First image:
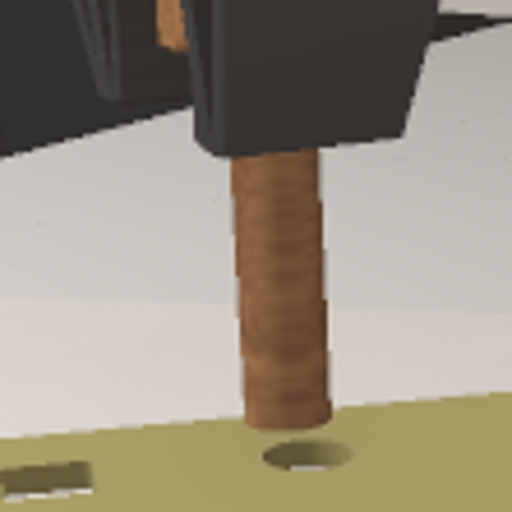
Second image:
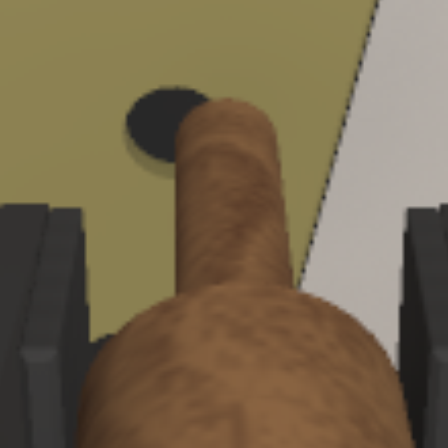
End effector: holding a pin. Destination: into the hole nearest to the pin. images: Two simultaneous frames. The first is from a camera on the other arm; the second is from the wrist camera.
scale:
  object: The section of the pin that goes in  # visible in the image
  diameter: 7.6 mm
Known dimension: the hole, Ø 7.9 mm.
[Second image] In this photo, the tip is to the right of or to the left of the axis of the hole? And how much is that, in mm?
3.9 mm right
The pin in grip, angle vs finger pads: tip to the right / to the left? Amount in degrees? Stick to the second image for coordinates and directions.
2 degrees left
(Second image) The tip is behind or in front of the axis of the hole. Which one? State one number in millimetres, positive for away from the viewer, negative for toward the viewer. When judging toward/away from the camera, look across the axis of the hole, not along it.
-0.4
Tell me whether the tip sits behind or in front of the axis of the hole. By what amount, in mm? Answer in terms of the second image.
0.4 mm in front
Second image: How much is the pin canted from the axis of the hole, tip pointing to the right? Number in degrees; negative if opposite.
-2
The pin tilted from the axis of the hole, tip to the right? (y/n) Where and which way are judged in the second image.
No
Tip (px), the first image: [288, 419]
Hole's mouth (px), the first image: [308, 454]
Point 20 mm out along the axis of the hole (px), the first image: [300, 228]
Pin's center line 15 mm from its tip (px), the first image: [279, 250]
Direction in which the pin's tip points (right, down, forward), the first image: [0.04, 0.96, 0.26]
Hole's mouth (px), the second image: [175, 133]
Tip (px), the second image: [226, 144]
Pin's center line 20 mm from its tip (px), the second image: [234, 290]
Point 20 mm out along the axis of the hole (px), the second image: [163, 275]
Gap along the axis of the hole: 2.1 mm
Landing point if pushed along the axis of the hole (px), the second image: [226, 131]
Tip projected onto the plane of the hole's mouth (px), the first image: [289, 441]
